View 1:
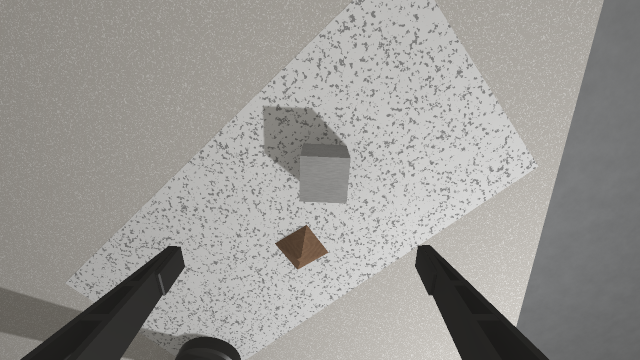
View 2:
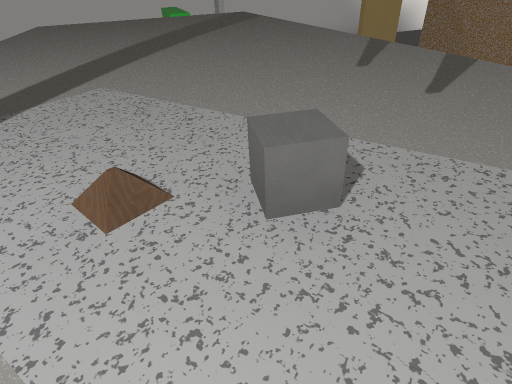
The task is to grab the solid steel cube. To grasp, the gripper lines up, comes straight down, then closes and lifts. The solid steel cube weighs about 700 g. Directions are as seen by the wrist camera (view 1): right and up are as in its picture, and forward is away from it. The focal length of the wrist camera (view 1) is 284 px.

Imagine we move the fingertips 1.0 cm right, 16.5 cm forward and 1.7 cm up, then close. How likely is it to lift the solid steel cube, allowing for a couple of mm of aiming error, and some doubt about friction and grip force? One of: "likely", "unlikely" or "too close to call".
too close to call

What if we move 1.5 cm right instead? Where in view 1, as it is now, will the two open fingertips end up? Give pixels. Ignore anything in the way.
(217, 256) and (450, 255)

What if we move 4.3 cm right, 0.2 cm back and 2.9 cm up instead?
(281, 190) and (519, 189)

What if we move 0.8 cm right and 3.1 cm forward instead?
(225, 240) and (411, 240)

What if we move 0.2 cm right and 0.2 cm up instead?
(188, 251) and (421, 251)
